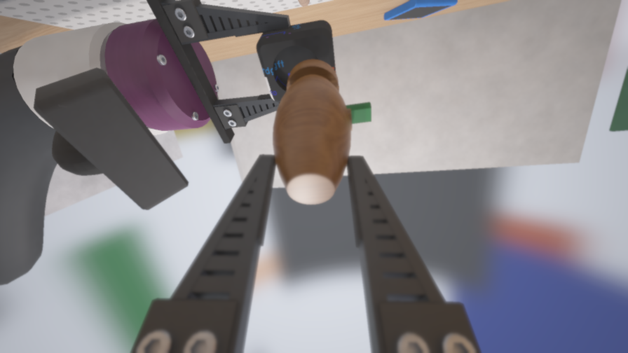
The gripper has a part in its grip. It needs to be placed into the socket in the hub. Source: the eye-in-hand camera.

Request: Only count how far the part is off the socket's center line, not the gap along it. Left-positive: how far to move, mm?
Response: 8.8 mm
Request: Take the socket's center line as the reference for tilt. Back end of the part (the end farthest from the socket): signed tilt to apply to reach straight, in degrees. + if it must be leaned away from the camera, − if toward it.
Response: -2°
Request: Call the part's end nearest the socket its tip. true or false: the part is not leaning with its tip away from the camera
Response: true
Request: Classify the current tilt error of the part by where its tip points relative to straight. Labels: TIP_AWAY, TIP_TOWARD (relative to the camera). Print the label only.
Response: TIP_TOWARD
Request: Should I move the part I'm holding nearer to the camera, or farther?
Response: I should move it farther.
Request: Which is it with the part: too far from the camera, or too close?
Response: Too close to the camera, 2.2 mm.
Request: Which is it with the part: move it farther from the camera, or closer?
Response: Move it farther from the camera, 2.2 mm.
